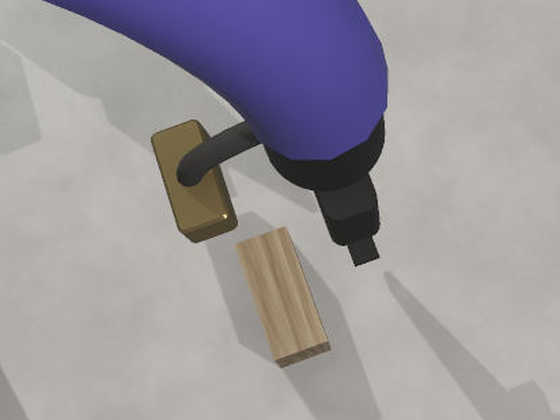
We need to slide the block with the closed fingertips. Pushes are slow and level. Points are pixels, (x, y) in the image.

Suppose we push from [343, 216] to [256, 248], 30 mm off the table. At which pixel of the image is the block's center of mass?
[283, 297]

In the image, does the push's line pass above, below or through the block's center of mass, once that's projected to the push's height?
Above it

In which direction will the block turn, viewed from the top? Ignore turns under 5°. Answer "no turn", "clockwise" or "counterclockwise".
counterclockwise
